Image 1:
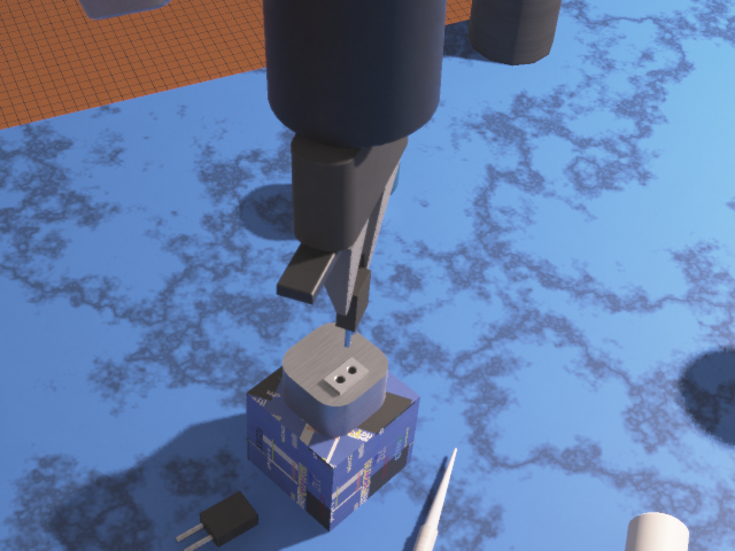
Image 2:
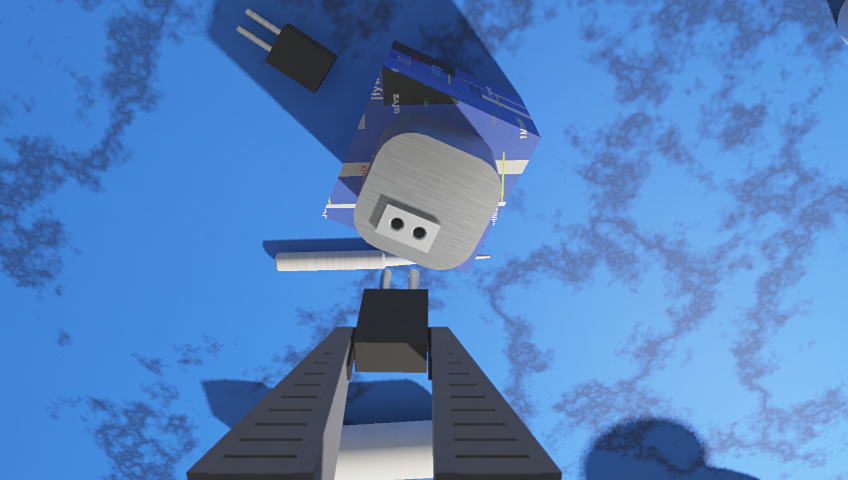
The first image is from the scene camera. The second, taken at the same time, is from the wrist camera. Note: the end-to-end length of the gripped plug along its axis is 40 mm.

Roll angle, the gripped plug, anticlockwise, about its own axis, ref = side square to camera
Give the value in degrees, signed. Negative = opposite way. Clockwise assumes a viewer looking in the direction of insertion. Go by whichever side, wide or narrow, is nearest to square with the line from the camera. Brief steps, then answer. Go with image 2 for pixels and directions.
Across its tip, its midline runs from (381, 273) to (419, 273)
Square to the camera, that would run from (381, 271) to (418, 275)
So it's rolled about 7° anticlockwise
So: 7

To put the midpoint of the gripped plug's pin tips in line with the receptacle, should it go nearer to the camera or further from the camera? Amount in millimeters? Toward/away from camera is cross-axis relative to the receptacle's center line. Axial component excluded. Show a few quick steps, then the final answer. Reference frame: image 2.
Image 2: tip at (400, 273), receptacle at (407, 228)
Image 1: tip at (350, 338), receptacle at (346, 374)
Let g be the gap along the axis, d the offset away from image 2's camera, and s the offset to the right in image 2
s ≈ -0.8 mm
In image 2 it looks 13.1 mm out along the axis: 0.43 g + 0.9 d = 13.1
In image 1 it looks 16.3 mm out along the axis: 0.61 g - 0.32 d + 0.73 s = 16.3
Solving: g = 28.2 mm, d = 1.1 mm
So: 1.1 mm nearer

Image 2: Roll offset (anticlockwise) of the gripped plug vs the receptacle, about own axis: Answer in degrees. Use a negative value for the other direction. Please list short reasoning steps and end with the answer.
Across its tip, its midline runs from (381, 273) to (419, 273)
Matched to the receptacle, that would run from (382, 266) to (417, 280)
So it's rolled about 24° anticlockwise
So: 24

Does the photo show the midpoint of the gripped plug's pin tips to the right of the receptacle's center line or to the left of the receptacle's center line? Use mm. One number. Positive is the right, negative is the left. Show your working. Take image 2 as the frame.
Tip at (400, 273), receptacle at (407, 228)
Gap along the axis ≈ 28.4 mm
Pushed straight in, it lands at (405, 231)
Its miss has a component of 2.5 px to the left
Scale that way ≈ 3.04 px/mm
Offset = 2.5 / 3.04 = 0.8 mm
So: -0.8
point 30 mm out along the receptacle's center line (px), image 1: (349, 334)
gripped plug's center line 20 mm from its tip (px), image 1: (352, 309)
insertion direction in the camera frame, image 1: [-0.06, 0.67, 0.74]
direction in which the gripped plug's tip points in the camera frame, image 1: [-0.06, 0.67, 0.74]
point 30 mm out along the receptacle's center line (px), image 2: (402, 273)
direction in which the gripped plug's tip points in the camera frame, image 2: [0.02, -0.45, 0.89]
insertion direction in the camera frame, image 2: [0.02, -0.44, 0.90]
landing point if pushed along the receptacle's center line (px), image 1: (347, 376)
